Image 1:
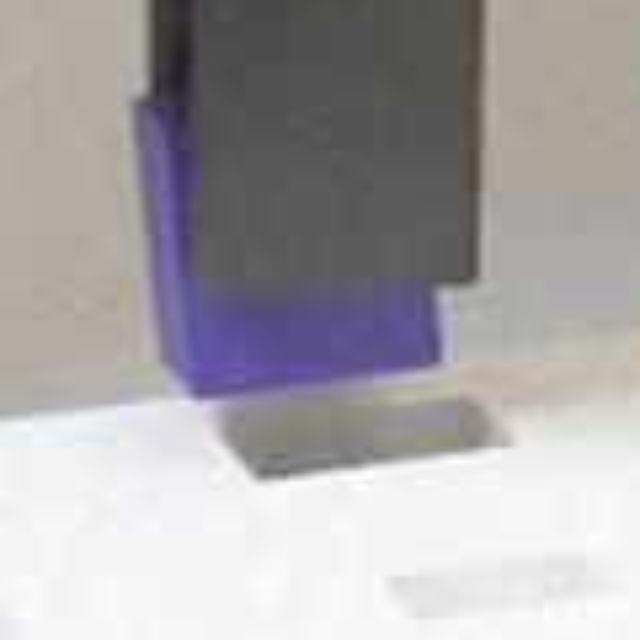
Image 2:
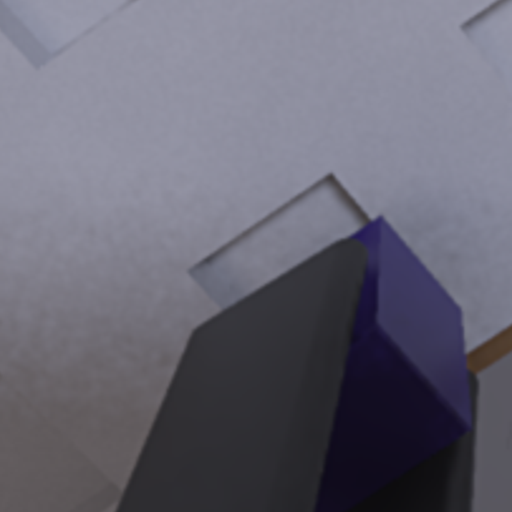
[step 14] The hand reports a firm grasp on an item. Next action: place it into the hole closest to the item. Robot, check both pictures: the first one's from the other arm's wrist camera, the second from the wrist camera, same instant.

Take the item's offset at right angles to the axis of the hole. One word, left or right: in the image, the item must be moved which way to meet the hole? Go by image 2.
left
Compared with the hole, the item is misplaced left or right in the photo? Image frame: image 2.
Right
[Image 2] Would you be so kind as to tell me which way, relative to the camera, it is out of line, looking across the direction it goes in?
Away from the camera
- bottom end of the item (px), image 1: (299, 364)
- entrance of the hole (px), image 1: (365, 439)
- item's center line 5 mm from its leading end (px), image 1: (293, 305)
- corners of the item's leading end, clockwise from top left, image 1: (159, 362), (399, 328), (444, 367), (193, 403)
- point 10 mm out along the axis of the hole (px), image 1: (354, 318)
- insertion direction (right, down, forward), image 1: [0.09, 0.96, 0.26]
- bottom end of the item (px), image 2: (351, 308)
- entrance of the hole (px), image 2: (302, 271)
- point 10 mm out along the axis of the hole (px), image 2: (294, 318)
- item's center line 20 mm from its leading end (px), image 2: (342, 420)
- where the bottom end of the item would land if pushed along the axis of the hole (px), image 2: (353, 283)
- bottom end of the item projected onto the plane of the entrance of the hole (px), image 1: (305, 431)
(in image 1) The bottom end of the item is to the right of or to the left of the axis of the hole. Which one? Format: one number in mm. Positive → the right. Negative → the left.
-4.8
